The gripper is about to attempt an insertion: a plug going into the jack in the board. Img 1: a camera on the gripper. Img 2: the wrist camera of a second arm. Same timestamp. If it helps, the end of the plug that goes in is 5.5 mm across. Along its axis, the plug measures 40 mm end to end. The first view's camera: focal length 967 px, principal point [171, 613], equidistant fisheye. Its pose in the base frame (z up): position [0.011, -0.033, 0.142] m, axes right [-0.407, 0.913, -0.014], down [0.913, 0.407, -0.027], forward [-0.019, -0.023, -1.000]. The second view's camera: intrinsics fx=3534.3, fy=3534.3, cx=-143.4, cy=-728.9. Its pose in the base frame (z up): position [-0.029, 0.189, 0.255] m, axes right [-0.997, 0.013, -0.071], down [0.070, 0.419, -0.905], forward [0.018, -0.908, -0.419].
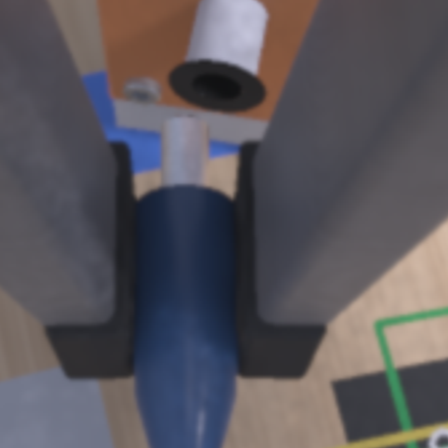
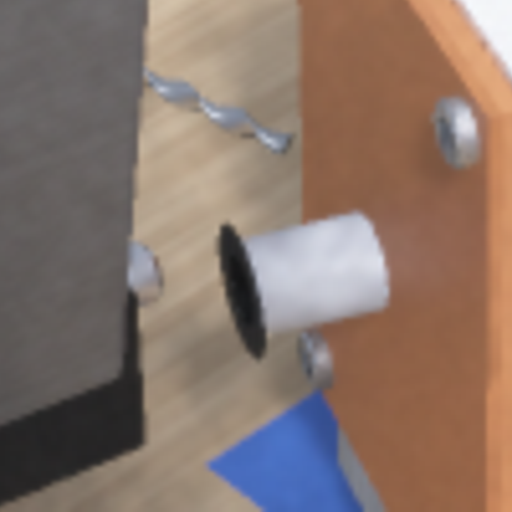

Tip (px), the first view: [184, 122]
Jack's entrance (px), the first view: [217, 86]
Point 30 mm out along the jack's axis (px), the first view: [171, 309]
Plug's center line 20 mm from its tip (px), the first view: [185, 278]
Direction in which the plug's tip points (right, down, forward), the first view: [0.00, -1.00, 0.01]
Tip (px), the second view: [153, 268]
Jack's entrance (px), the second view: [241, 290]
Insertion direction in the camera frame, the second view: [0.97, -0.17, 0.20]
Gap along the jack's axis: 7 mm
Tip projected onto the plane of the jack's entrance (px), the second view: [230, 249]
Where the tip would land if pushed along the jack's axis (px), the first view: [195, 72]
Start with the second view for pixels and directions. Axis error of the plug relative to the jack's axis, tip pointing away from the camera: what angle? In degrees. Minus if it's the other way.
7
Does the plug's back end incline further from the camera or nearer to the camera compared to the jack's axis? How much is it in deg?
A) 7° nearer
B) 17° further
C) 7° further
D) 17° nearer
A
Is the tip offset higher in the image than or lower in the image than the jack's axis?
Higher
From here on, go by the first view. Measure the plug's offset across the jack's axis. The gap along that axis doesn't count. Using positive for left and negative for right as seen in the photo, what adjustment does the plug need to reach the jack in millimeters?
-3 mm
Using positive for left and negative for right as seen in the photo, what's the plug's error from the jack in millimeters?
+3 mm
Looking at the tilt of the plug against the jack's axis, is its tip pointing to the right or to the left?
Left
